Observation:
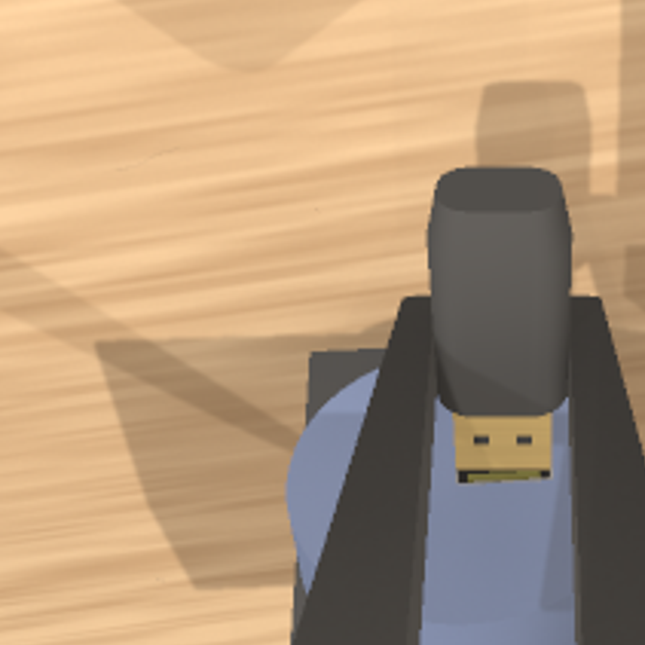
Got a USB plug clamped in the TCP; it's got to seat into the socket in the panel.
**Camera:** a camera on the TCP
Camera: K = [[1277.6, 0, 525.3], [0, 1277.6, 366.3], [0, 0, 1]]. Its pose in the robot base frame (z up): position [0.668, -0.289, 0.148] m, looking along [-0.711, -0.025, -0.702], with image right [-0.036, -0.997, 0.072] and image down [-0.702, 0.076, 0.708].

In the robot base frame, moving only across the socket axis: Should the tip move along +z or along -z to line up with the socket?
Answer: -z

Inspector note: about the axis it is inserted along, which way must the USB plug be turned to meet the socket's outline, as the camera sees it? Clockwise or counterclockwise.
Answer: counterclockwise

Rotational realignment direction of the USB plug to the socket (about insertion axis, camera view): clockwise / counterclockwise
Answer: counterclockwise

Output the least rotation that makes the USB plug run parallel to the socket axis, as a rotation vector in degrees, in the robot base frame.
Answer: [0, 0, 0]

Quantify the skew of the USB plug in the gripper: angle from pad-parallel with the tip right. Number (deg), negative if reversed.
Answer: 0

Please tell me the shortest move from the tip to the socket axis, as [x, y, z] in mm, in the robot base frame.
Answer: [0.0, -0.1, -3.4]

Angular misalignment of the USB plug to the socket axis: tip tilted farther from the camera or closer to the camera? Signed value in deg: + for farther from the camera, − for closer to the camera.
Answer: 0

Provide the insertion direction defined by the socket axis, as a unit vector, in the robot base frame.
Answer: [-1.00, 0.04, 0.00]

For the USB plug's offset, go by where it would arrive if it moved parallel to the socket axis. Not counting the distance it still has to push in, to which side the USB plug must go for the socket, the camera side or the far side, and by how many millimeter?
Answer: To the far side, 3.5 mm.

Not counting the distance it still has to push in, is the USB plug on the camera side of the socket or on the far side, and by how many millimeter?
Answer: On the camera side, 3.5 mm.

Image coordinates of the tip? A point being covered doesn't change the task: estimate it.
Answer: [503, 456]

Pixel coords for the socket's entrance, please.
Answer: [503, 467]

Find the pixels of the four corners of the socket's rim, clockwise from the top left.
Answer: [457, 456], [548, 451], [551, 478], [458, 483]

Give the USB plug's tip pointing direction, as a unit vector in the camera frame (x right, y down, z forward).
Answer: [0.00, 0.70, 0.71]

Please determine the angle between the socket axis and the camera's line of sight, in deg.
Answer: 40°

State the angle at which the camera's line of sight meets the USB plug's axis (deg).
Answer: 41°

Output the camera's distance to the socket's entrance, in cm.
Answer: 17.0 cm

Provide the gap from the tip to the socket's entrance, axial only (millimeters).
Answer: 6.1 mm

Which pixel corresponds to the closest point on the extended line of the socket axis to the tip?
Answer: [503, 436]

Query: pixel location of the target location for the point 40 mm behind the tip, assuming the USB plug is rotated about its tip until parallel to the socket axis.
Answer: [499, 207]

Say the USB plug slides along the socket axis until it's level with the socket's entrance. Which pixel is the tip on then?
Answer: [504, 487]

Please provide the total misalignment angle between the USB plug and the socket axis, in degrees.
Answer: 0°
